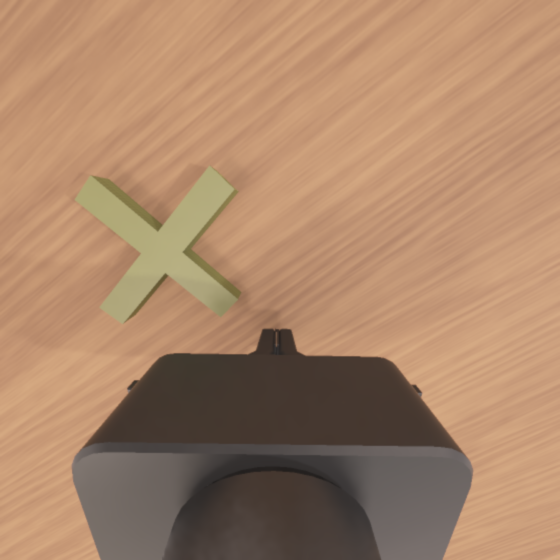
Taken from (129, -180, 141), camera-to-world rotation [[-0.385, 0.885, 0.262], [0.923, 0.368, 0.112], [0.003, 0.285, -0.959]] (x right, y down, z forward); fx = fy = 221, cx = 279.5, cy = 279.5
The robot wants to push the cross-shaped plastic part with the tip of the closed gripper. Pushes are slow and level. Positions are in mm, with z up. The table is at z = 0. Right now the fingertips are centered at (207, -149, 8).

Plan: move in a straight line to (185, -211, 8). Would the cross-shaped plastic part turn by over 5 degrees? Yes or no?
No

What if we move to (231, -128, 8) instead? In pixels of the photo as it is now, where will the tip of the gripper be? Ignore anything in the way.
(291, 378)
